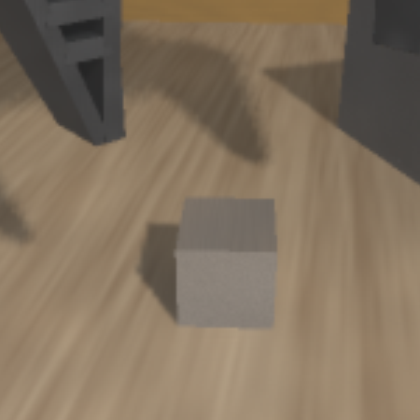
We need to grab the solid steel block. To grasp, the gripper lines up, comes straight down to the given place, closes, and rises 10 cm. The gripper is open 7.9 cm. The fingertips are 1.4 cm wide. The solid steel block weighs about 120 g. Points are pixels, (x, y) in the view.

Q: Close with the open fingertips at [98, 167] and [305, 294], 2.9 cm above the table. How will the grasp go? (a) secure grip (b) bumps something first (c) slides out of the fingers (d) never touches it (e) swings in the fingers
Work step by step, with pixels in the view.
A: Way in: clear.
Between the pads: nothing. They close 0.7 cm short of it.
Answer: d
